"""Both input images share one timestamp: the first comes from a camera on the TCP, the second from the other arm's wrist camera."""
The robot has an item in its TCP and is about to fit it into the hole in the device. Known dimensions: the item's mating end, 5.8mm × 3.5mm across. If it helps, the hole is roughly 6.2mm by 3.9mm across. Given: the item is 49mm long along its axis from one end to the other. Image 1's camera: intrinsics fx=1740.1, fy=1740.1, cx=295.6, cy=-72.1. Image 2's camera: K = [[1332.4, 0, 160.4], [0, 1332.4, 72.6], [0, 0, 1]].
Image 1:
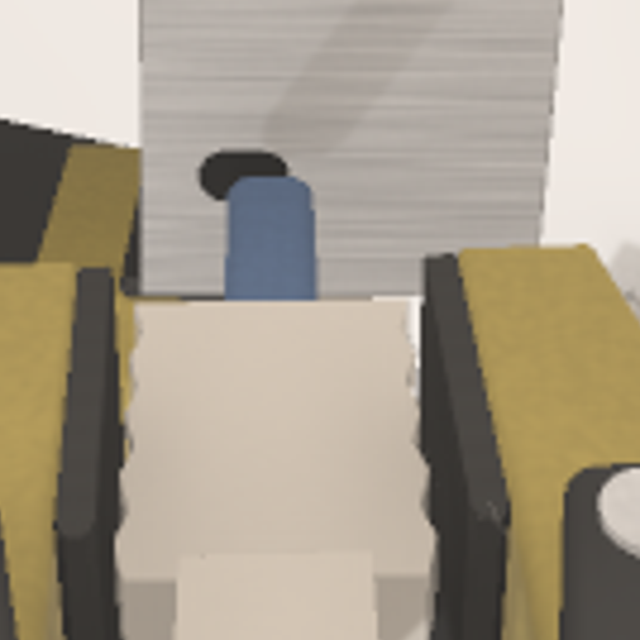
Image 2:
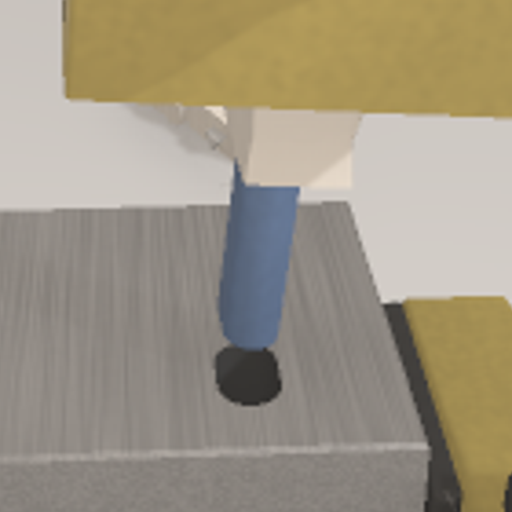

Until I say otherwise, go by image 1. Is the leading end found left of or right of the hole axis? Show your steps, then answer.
Leading end at (270, 196), hole at (243, 176)
Gap along the axis ≈ 2.5 mm
Pushed straight in, it lands at (269, 177)
Its miss has a component of 25.7 px right
Scale that way ≈ 14.71 px/mm
Offset = 25.7 / 14.71 = 1.7 mm
Answer: right
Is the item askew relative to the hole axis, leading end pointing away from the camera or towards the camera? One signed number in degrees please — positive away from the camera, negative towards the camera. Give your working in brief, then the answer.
If it were straight, the item would be seen about 31° from end-on
It's seen about 36° from end-on
Its back end leans 36 - 31 = 5° away from the camera, so its leading end points towards the camera
Answer: -5
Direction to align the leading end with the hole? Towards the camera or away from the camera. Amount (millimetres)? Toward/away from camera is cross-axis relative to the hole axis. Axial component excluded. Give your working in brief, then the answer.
Image 1: leading end at (270, 196), hole at (243, 176)
Image 2: leading end at (246, 322), hole at (247, 373)
Let g be the gap along the axis, d the offset away from image 1's camera, and s the offset to the right in image 1
s ≈ 1.7 mm
In image 1 it looks 1.4 mm out along the axis: 0.5 g + 0.87 d - 0.01 s = 1.4
In image 2 it looks 3.1 mm out along the axis: 0.8 g + 0.09 d + 0.59 s = 3.1
Solving: g = 2.6 mm, d = 0.1 mm
Answer: 0.1 mm towards
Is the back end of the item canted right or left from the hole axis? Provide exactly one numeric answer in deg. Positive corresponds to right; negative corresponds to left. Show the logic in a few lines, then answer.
Leading end at (270, 196)
30 mm back along its center line: (275, 543)
If it were straight, that would be at (283, 500)
The difference has a component of 9.3 px left
At about 19.6 px/mm, that's 9.3 / 19.6 = 0.5 mm
Its back end leans asin(0.5 / 30) = 1° that way, so its leading end points right
Answer: -1
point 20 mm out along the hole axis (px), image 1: (246, 351)
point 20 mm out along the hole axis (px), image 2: (253, 75)
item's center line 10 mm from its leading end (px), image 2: (266, 180)
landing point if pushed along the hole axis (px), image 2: (246, 355)
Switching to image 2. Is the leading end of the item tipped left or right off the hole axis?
left
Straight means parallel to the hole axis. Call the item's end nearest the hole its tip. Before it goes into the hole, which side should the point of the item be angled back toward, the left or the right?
It should be angled back toward the right.
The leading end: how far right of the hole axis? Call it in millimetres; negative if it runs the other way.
-0.1
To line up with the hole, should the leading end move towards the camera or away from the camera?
towards
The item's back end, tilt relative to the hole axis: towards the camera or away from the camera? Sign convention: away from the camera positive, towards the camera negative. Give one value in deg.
0
